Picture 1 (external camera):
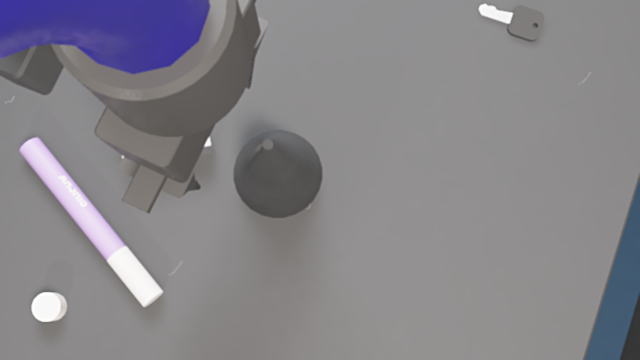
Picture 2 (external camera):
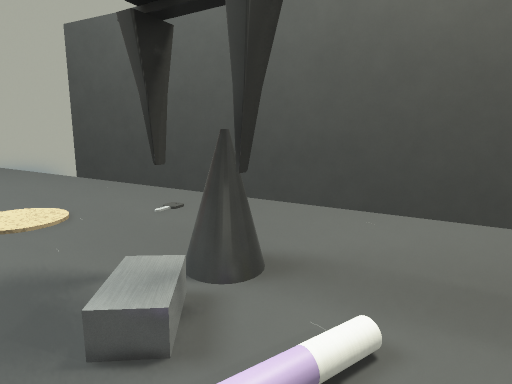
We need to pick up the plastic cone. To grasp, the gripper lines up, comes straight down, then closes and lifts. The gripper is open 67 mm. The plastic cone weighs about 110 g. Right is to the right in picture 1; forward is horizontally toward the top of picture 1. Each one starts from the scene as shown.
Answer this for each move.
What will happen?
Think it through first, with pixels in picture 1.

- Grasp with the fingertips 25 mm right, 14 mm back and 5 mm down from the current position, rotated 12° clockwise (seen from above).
Open fingertips: (226, 202) and (293, 116)
Their height above the table: 74 mm
Way in: clear.
The fingers overlap it by 30 mm from their tips.
Width at the pads: 22 mm
Once gripped, the pads press on it about 15° from head-on.
Weight: about 110 g
Center of mass: (275, 166), 3 mm horizontally from the middle of where it's gripped
The pads can hold that.
Answer: It's held firmly, and lifts cleanly.

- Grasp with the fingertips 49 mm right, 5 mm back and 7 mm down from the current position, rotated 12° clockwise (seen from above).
Open fingertips: (265, 187) and (331, 102)
Their height above the table: 72 mm
Way in: clear.
The fingers overlap it by 24 mm from their tips.
They only catch its edge, so the first finger pushes it aside.
Answer: A finger catches its edge, and pushes it aside.

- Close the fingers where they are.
Open fingertips: (194, 183) and (243, 86)
Their height above the table: 79 mm
Way in: clear.
Between the pads: nothing. They close 19 mm to the side of it.
Answer: The fingers miss it, and close on air.
